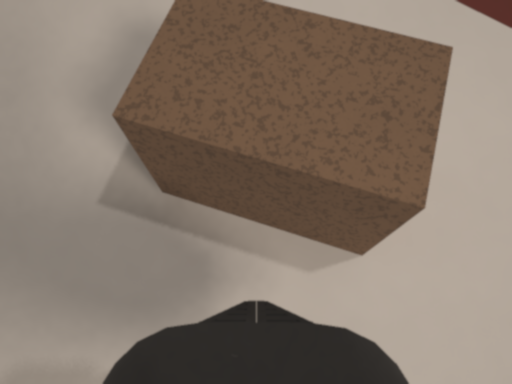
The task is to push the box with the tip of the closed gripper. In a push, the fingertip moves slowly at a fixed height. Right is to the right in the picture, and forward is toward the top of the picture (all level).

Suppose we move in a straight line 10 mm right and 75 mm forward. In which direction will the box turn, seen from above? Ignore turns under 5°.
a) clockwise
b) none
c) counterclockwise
b

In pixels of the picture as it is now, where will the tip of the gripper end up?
[278, 139]

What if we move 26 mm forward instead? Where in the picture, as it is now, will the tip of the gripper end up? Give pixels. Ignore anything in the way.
[256, 250]

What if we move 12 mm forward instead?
[256, 287]
